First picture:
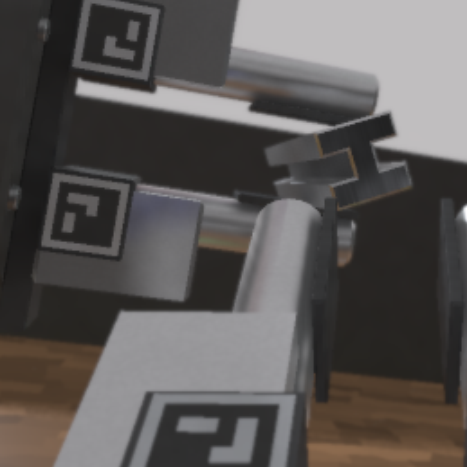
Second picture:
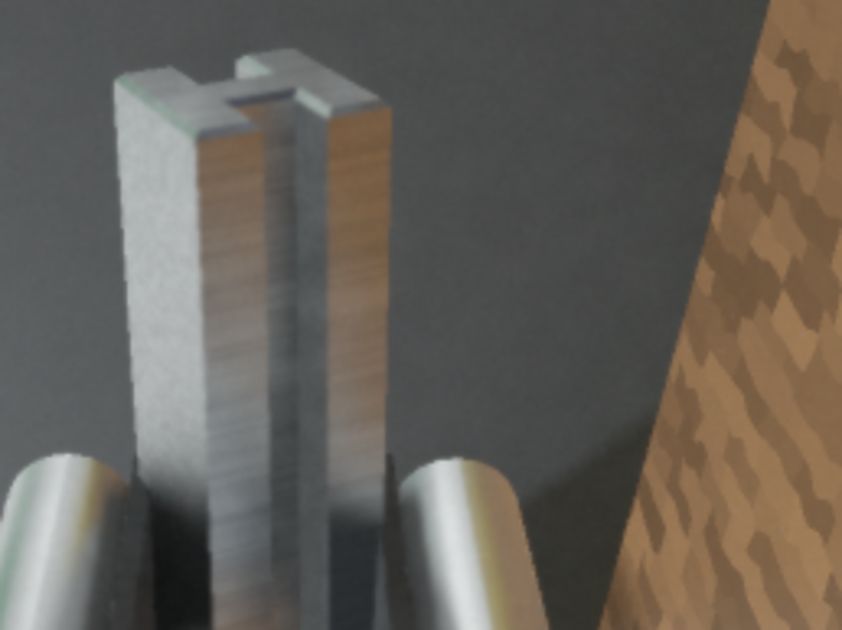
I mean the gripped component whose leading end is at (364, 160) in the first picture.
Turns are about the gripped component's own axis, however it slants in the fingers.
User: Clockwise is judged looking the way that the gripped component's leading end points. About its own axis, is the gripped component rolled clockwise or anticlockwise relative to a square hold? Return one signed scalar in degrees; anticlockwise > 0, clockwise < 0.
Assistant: -26
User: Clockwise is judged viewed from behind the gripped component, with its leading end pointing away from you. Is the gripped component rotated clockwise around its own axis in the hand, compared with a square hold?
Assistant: Yes
